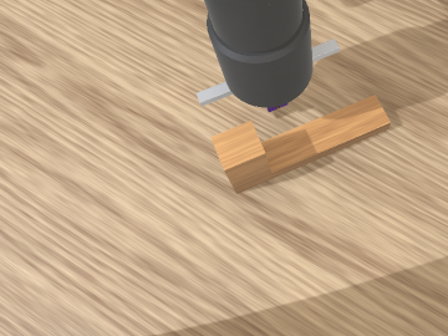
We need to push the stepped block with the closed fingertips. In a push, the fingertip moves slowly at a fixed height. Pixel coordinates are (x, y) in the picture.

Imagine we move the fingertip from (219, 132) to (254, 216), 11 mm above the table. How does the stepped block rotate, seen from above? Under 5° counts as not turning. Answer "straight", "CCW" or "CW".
CCW
